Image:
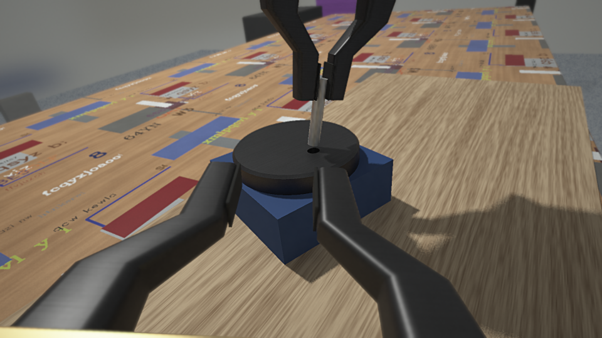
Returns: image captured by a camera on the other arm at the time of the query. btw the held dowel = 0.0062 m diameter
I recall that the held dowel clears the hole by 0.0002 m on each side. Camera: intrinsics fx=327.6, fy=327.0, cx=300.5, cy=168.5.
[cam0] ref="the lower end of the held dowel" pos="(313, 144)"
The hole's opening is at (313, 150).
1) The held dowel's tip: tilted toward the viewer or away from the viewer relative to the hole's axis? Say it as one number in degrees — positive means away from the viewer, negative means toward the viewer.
-6

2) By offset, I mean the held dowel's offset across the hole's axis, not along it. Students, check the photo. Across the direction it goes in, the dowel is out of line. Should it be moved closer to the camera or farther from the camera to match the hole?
Closer

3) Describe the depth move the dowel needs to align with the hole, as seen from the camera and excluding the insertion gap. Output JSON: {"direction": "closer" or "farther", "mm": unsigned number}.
{"direction": "closer", "mm": 2.4}

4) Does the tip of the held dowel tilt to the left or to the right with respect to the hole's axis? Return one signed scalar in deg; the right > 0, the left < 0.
-11

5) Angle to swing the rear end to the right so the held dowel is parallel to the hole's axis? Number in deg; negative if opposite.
-11

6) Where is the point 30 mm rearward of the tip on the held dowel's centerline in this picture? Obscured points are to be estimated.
(320, 87)

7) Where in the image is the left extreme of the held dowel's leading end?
(307, 143)

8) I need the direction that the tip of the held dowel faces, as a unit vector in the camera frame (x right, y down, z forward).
[-0.10, 0.90, 0.42]

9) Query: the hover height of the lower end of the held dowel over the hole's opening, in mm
2.5 mm

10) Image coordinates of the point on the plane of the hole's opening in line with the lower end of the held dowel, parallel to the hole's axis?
(313, 148)

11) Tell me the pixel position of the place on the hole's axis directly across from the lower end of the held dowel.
(313, 146)
